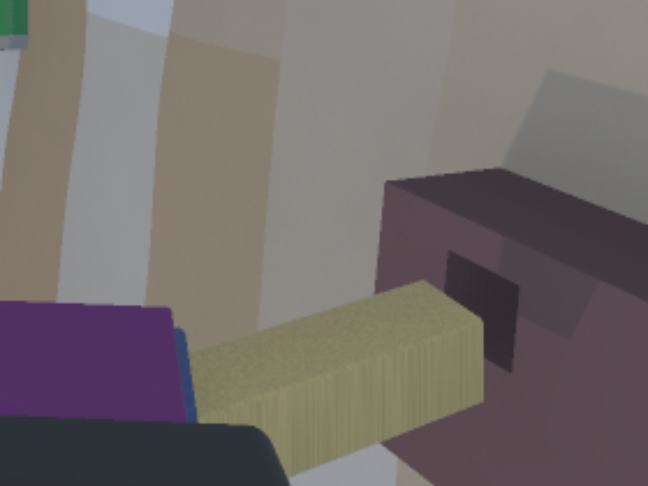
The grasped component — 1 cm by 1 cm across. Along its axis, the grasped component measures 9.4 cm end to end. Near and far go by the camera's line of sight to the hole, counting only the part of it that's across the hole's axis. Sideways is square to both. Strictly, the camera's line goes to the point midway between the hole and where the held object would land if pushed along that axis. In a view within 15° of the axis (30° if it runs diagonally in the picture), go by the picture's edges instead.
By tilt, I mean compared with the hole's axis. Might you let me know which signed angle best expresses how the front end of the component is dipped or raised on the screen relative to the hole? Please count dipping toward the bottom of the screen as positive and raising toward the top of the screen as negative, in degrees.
-3°

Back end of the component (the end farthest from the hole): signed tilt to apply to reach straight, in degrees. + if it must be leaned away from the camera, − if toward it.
-10°

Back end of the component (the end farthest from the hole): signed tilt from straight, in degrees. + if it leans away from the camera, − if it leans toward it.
10°

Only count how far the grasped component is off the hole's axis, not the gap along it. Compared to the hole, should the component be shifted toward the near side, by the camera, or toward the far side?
Toward the far side, 4 mm.

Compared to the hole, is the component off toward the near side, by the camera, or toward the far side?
Toward the near side, 4 mm.
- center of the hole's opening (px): (478, 309)
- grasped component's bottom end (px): (450, 339)
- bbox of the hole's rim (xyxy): [440, 249, 519, 374]
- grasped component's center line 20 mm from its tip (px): (312, 387)
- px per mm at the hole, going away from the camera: 6.0
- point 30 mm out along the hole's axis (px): (304, 350)
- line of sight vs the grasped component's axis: 53°
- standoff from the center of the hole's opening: 11 mm
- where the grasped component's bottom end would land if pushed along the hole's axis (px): (509, 324)
